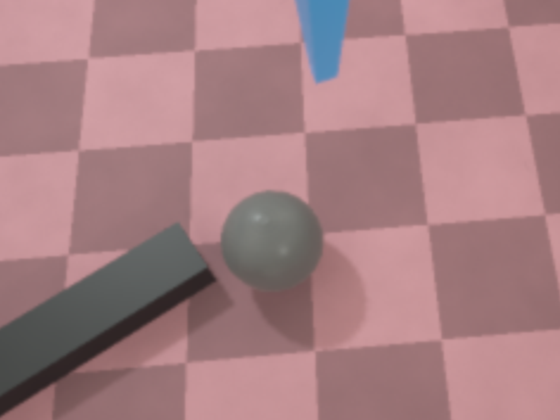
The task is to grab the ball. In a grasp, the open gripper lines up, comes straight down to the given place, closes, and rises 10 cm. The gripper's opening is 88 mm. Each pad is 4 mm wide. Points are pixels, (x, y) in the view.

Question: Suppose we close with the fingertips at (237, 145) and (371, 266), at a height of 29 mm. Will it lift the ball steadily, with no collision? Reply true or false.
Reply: false
